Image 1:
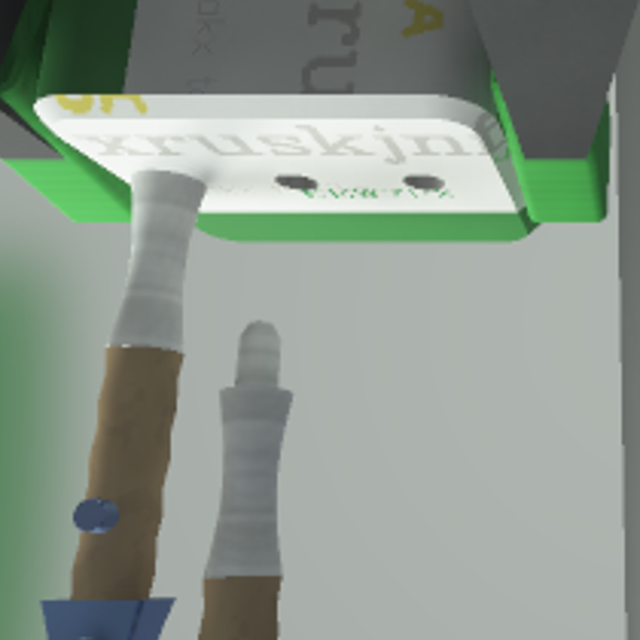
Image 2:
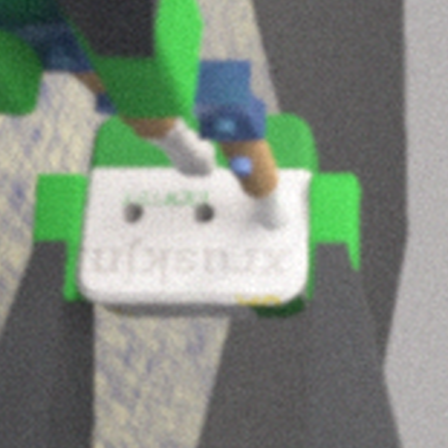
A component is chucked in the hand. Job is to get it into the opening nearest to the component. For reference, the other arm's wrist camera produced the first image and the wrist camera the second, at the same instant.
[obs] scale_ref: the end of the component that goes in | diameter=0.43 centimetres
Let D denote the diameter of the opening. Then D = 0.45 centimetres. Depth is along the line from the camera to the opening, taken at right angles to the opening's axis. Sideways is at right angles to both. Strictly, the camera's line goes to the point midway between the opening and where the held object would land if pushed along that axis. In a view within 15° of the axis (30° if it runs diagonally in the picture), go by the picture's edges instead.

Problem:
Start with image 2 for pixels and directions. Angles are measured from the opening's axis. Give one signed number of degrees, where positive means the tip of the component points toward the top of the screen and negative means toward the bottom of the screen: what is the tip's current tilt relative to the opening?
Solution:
4
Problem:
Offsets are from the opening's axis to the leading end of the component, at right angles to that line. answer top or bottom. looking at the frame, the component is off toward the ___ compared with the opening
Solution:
top
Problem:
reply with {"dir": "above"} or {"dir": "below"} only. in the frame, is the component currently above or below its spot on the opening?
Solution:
{"dir": "above"}
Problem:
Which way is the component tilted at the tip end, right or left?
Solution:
Right
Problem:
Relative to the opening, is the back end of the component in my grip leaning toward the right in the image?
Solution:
No
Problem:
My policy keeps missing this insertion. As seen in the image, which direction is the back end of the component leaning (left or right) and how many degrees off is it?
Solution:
Left, 4 degrees
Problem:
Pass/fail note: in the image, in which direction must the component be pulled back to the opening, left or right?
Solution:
Left
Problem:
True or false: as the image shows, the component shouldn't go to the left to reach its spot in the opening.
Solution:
False
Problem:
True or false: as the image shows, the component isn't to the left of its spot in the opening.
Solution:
True
